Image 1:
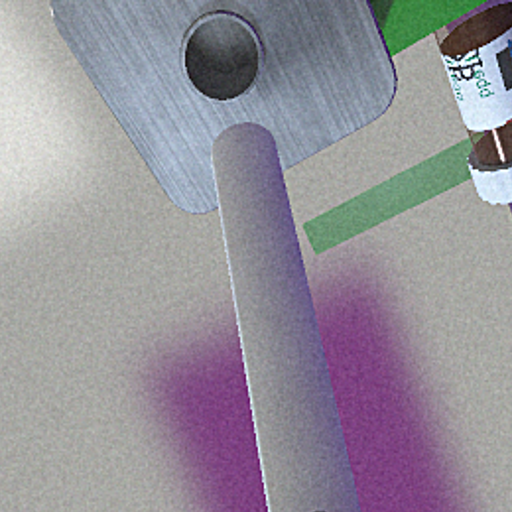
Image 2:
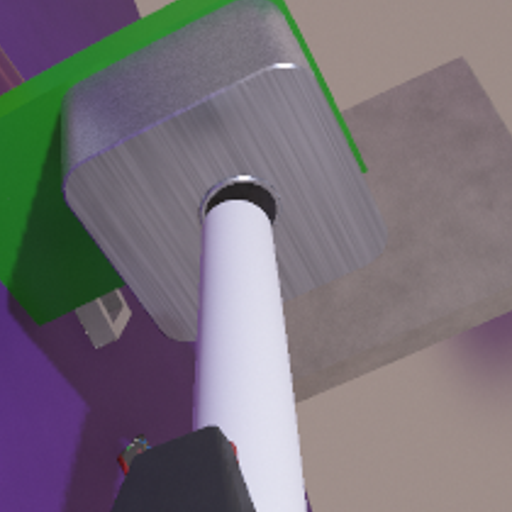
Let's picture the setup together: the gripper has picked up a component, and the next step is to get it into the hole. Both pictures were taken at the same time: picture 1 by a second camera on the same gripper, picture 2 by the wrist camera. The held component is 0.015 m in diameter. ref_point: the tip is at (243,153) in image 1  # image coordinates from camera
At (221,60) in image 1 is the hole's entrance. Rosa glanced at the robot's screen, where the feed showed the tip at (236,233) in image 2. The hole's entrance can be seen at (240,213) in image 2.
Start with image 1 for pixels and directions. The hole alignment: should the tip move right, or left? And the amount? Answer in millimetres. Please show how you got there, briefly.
Tip at (243,153), hole at (221,60)
Gap along the axis ≈ 24.6 mm
Pushed straight in, it lands at (245,112)
Its miss has a component of 28.3 px right
Scale that way ≈ 4.12 px/mm
Offset = 28.3 / 4.12 = 6.9 mm
Final answer: Left, 6.9 mm
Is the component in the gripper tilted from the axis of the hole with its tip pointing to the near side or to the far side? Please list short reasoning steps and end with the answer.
Tip at (243,153)
50 mm back along its center line: (276,321)
If it were straight, that would be at (237,269)
The difference has a component of 54.2 px to the far side
At about 4.73 px/mm, that's 54.2 / 4.73 = 11.5 mm
Its back end leans asin(11.5 / 50) = 13° that way, so its tip points to the near side
Final answer: Near side
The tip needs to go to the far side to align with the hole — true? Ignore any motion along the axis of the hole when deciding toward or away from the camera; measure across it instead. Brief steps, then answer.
Image 1: tip at (243,153), hole at (221,60)
Image 2: tip at (236,233), hole at (240,213)
Let g be the gap along the axis, d the offset away from image 1's camera, and s the offset to the right in image 1
s ≈ 6.9 mm
In image 1 it looks 17.1 mm out along the axis: 0.29 g + 0.96 d - 0.06 s = 17.1
In image 2 it looks 3.9 mm out along the axis: 0.58 g - 0.75 d - 0.32 s = 3.9
Solving: g = 24.5 mm, d = 10.8 mm
Final answer: No
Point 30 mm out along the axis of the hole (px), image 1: (215,107)
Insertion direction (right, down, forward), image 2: [-0.04, -0.70, 0.72]
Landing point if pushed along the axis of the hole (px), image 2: (220,172)
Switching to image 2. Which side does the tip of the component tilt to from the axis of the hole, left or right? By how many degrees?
Right, 4 deg
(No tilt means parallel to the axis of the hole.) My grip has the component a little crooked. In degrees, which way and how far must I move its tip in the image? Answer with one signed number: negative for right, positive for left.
4°
